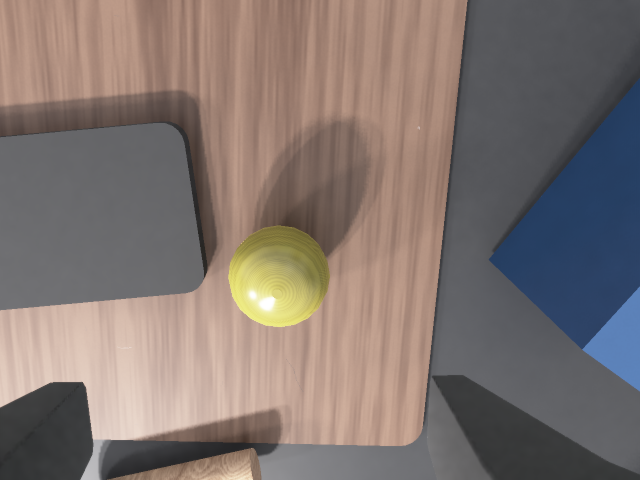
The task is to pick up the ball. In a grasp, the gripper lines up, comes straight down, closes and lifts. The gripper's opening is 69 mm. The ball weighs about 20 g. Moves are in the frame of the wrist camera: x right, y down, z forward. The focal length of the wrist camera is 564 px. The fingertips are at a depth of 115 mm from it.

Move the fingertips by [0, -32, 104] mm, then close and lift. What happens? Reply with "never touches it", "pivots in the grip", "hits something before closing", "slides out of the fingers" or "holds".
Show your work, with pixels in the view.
Open fingertips: [198, 250] and [376, 248]
Their height above the table: 22 mm
Way in: clear.
The fingers overlap it by 17 mm from their tips.
Width at the pads: 37 mm
Once gripped, the pads press on it about 15° from head-on.
Weight: about 20 g
Center of mass: [279, 276], 11 mm horizontally from the middle of where it's gripped
The pads can hold that.
Answer: holds

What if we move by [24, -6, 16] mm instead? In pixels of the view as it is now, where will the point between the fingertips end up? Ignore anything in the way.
[371, 365]
